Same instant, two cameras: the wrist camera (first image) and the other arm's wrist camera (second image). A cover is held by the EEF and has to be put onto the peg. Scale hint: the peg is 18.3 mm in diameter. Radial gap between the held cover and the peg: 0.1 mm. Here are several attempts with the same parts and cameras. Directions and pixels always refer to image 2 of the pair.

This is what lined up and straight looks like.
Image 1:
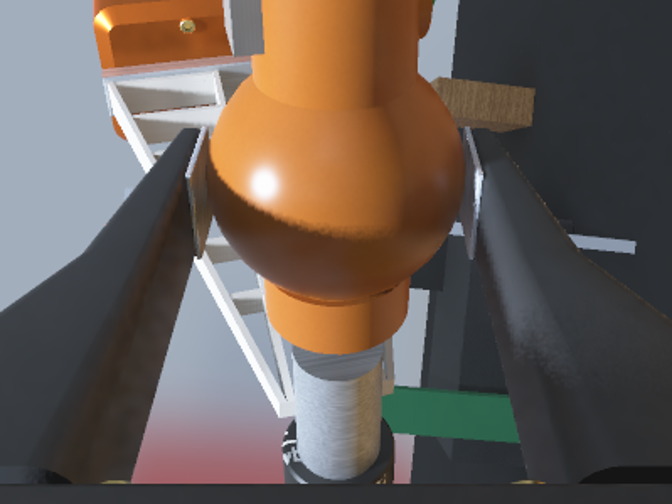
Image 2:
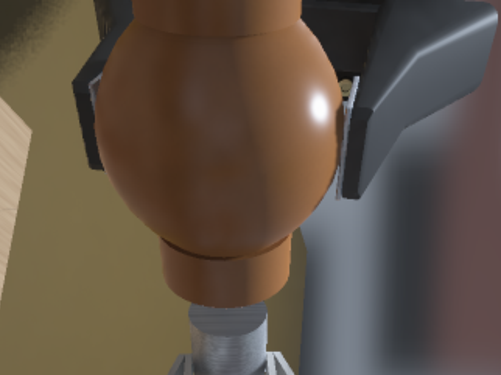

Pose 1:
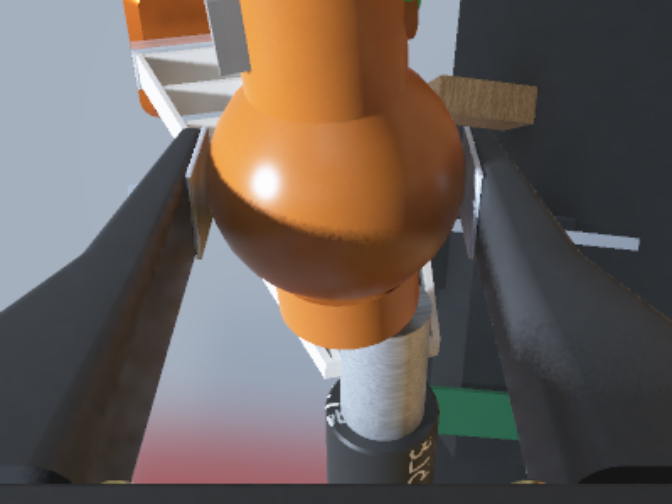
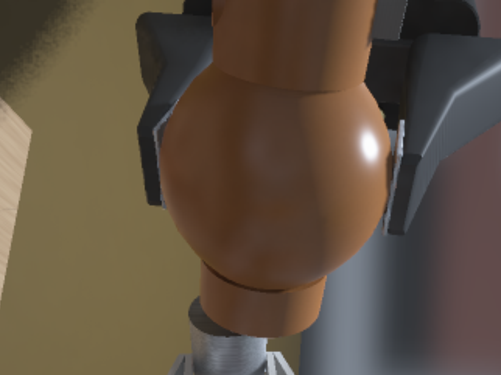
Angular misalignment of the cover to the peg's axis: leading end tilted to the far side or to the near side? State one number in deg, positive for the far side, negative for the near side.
-3

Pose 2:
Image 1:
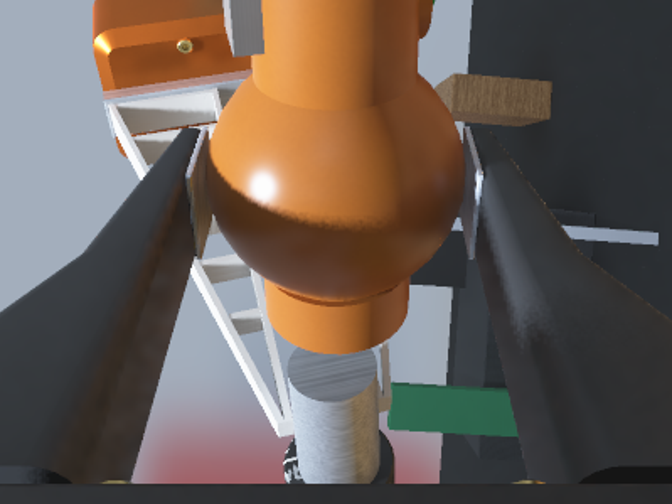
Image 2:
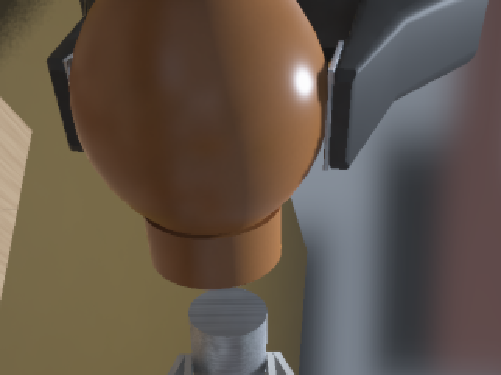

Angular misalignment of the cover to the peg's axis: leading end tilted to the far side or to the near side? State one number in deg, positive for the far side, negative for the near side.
-1

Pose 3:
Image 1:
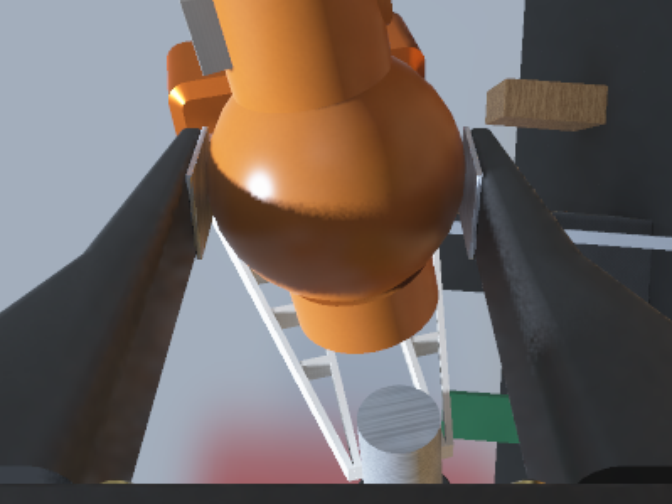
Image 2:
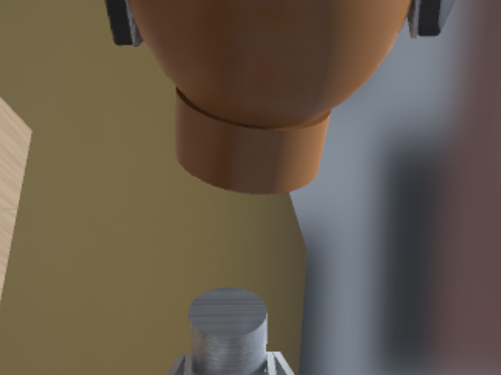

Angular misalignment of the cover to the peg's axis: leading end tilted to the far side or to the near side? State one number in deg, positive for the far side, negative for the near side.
+2

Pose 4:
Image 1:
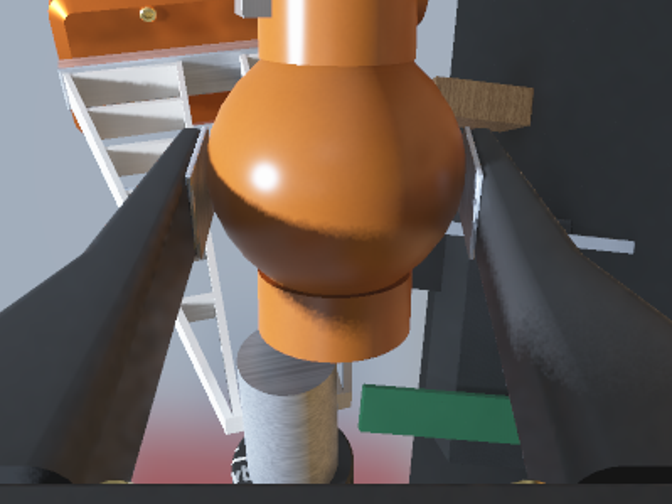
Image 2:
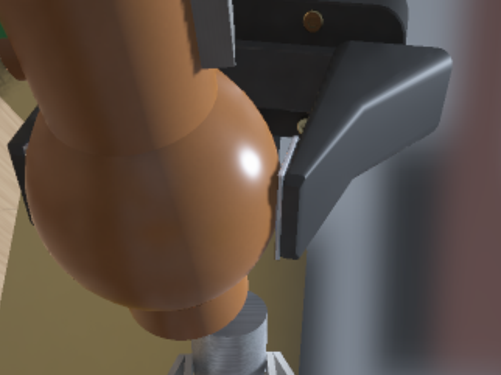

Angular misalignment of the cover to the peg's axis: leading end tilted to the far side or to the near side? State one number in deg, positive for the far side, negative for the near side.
+16
